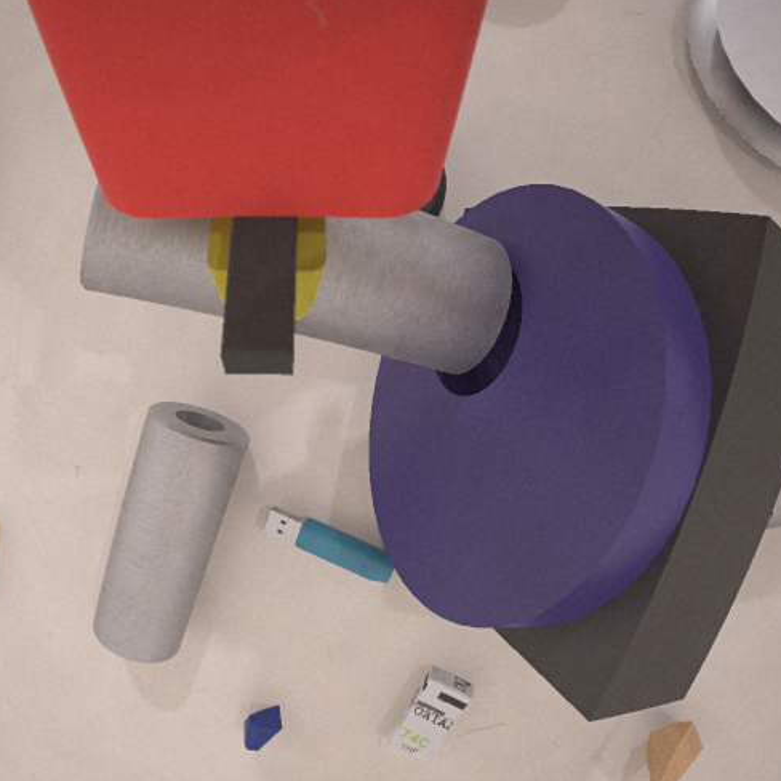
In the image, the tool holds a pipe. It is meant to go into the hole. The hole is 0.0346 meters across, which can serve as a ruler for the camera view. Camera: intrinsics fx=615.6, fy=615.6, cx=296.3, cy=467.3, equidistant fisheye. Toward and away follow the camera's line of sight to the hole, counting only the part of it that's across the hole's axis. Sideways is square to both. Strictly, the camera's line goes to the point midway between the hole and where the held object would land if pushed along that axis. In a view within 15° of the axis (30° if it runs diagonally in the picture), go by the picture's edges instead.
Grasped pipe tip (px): (468, 304)
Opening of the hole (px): (473, 324)
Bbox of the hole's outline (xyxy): [432, 255, 522, 395]
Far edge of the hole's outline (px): (437, 312)
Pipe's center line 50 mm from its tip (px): (266, 245)
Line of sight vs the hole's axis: 54.8 degrees
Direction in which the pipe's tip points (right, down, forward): [0.94, 0.16, 0.31]
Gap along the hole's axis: 1.5 mm
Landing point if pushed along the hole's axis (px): (473, 306)

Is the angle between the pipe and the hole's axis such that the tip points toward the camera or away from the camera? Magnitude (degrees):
Toward, 4.5 degrees

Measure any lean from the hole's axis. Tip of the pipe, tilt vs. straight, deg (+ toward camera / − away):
4.5°

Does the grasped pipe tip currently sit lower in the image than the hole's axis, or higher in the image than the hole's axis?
Higher

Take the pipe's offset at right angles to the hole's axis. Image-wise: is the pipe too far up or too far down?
Too far up

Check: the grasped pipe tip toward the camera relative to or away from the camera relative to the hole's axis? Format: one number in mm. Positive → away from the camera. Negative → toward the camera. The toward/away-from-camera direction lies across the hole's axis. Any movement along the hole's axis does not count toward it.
2.3

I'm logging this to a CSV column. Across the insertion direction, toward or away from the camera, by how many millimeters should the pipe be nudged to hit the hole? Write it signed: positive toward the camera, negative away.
2.3
